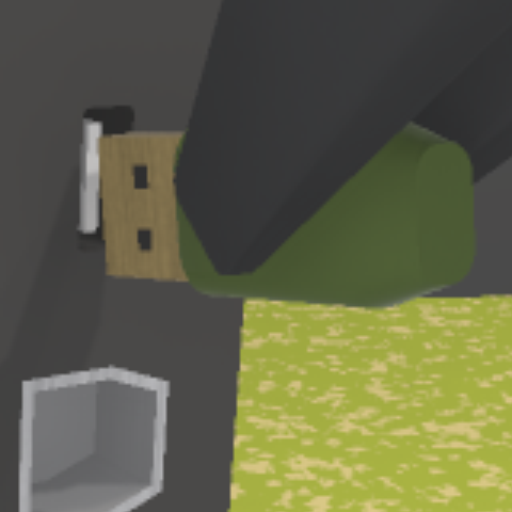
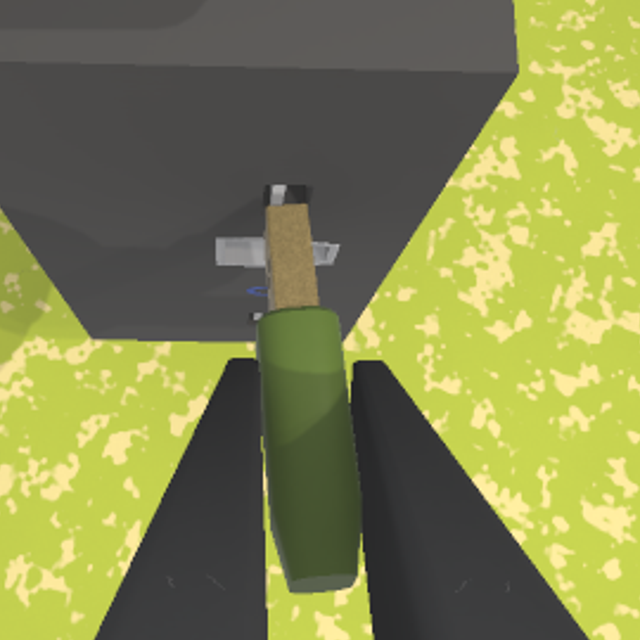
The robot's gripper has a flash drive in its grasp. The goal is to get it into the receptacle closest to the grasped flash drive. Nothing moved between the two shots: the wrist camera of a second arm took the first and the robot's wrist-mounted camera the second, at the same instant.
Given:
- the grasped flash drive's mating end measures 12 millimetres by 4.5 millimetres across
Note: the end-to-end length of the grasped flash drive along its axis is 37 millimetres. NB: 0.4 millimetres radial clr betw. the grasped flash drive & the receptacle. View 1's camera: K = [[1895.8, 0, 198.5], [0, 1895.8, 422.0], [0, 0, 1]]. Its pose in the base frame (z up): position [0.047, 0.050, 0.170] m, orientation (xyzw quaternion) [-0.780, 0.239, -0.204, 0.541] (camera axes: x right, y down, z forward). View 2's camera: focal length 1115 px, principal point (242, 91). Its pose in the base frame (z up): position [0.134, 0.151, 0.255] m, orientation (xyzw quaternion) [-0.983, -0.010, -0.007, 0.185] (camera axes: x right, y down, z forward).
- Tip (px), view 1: (120, 204)
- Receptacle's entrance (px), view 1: (106, 179)
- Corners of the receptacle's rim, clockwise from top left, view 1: (83, 108), (134, 105), (127, 247), (78, 253)
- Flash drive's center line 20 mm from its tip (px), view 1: (280, 209)
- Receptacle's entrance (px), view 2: (286, 201)
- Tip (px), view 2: (284, 227)
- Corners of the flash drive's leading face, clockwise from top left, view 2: (265, 204), (307, 201), (302, 247), (263, 250)
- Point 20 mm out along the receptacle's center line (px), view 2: (285, 385)
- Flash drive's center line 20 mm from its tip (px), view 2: (303, 404)
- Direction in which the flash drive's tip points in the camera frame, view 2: [-0.08, -0.85, 0.53]
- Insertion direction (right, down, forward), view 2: [0.02, -0.93, 0.36]
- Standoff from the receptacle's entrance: 3 mm
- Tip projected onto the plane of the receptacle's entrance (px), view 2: (284, 205)
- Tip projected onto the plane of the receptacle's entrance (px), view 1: (104, 198)
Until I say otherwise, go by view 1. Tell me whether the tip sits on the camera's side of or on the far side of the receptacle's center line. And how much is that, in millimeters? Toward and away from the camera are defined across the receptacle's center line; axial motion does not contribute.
1 mm to the far side
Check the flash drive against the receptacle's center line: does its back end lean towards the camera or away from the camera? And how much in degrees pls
1° away
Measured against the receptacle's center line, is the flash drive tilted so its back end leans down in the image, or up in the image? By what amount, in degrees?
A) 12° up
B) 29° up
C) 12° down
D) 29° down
A
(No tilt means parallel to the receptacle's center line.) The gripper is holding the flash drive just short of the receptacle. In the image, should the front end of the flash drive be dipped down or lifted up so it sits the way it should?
up
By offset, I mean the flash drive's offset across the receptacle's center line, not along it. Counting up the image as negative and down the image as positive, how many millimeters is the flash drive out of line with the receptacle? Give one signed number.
+2 mm
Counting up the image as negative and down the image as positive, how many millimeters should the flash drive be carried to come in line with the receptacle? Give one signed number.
-2 mm
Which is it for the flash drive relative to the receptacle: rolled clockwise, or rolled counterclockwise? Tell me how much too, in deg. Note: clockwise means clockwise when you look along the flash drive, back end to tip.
1° counterclockwise
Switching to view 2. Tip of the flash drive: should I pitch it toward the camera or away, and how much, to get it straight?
Toward, 10°
